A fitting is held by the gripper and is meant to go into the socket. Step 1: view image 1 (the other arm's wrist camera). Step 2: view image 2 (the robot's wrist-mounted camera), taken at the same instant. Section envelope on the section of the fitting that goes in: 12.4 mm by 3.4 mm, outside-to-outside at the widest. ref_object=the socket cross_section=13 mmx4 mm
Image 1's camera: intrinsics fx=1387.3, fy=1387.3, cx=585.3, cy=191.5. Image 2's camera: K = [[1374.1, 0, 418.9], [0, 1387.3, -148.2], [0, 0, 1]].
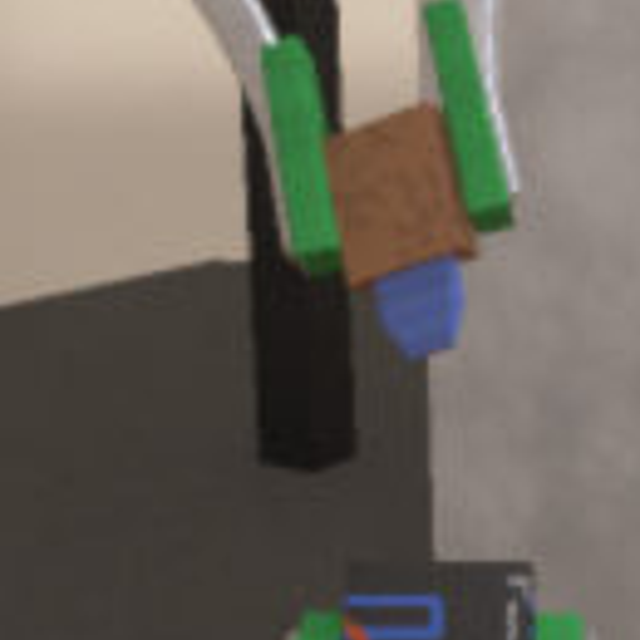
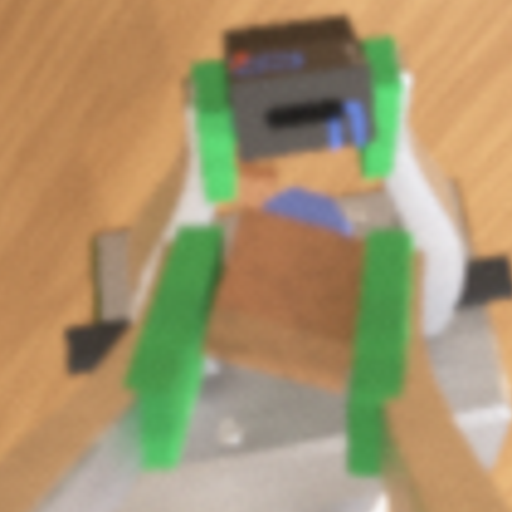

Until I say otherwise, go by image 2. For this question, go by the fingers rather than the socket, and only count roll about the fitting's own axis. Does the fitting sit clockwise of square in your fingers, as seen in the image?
Yes
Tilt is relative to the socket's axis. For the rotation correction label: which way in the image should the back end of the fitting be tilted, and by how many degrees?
Right, 14°
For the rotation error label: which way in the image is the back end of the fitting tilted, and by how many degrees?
Left, 14°
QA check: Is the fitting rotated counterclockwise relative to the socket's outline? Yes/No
No
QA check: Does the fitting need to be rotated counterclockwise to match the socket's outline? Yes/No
Yes
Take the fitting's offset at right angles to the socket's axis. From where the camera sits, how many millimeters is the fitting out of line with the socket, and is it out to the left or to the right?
3 mm, to the left
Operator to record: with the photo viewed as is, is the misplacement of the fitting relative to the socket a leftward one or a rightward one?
Leftward
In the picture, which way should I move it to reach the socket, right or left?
right
